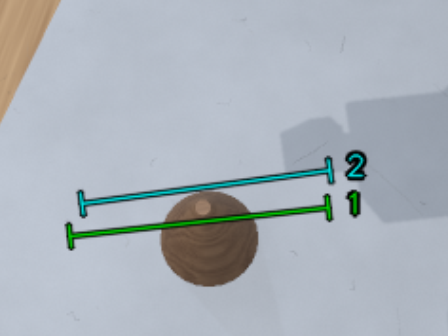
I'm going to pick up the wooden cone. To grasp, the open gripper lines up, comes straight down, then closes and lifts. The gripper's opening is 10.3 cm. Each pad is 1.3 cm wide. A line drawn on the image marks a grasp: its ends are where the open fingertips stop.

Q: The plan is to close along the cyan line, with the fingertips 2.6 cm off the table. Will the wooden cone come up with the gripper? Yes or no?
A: No
